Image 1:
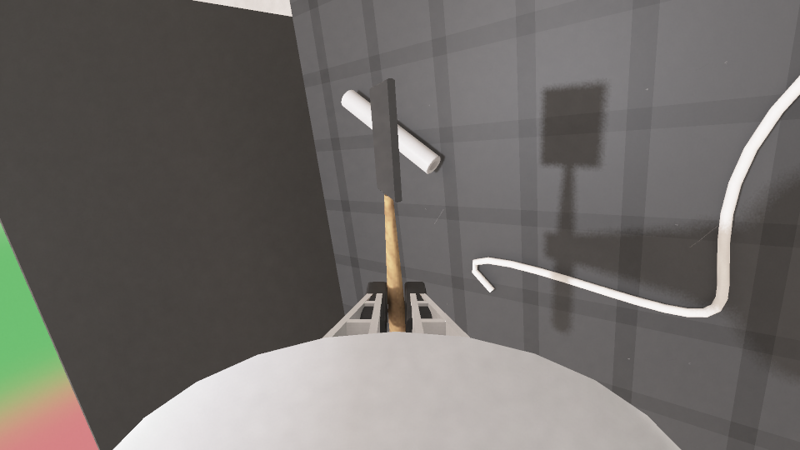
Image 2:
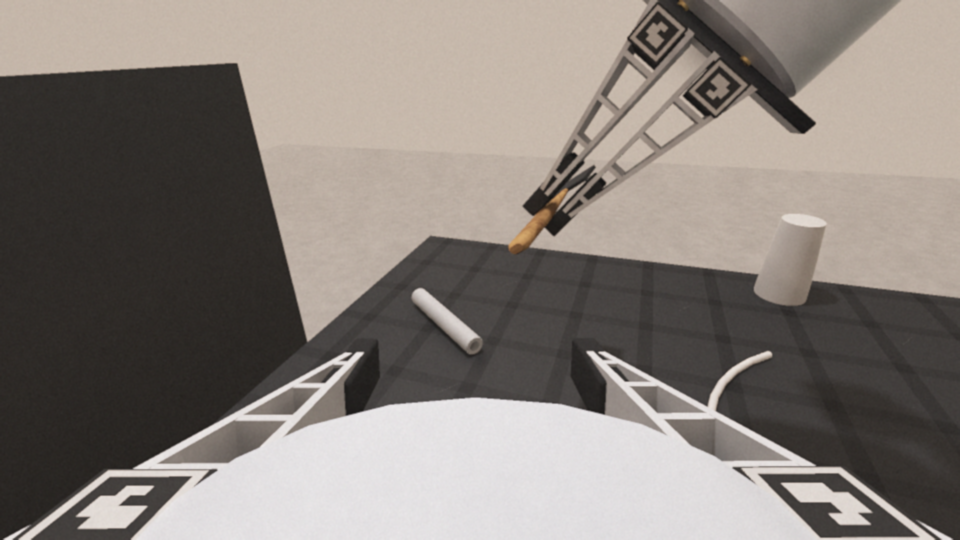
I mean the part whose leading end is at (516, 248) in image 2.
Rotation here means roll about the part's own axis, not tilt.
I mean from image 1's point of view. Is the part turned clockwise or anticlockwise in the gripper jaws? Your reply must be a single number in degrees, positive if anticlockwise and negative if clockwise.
+15
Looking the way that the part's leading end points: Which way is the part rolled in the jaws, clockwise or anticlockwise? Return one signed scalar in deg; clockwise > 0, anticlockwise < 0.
-15
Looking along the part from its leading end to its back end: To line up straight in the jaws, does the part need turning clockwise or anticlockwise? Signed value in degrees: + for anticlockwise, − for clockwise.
+15
